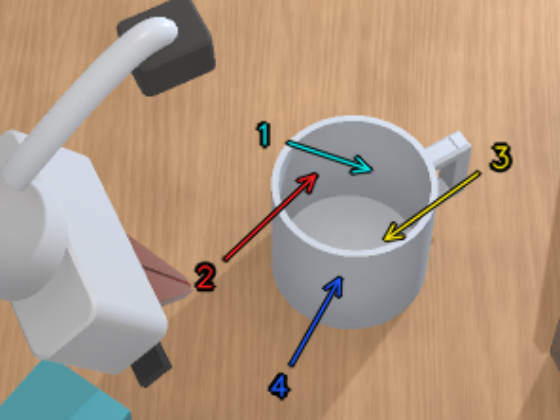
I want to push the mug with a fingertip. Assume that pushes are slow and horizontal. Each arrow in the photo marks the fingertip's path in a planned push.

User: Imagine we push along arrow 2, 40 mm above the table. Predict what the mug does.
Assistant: It slides, and turns clockwise by about 30° (seen from above).
